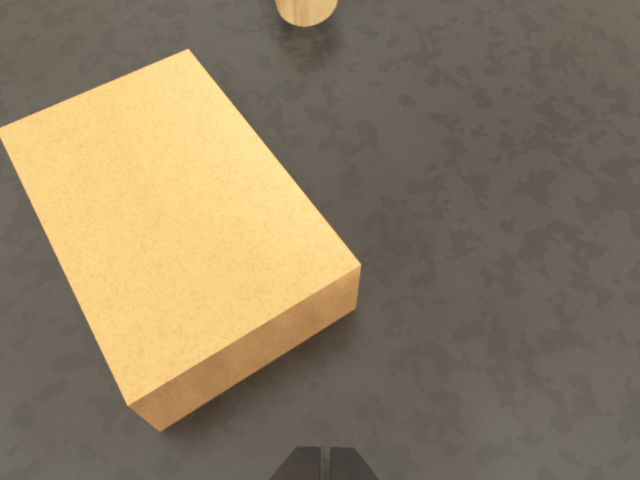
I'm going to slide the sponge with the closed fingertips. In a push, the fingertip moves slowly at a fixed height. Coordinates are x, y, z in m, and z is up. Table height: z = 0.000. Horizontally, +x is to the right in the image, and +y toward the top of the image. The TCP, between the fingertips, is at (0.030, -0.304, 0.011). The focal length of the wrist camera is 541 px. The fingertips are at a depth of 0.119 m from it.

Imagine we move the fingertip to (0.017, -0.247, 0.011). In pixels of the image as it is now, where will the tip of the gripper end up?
(274, 234)

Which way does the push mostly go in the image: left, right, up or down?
up

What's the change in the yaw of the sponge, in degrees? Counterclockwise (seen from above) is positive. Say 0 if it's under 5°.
17
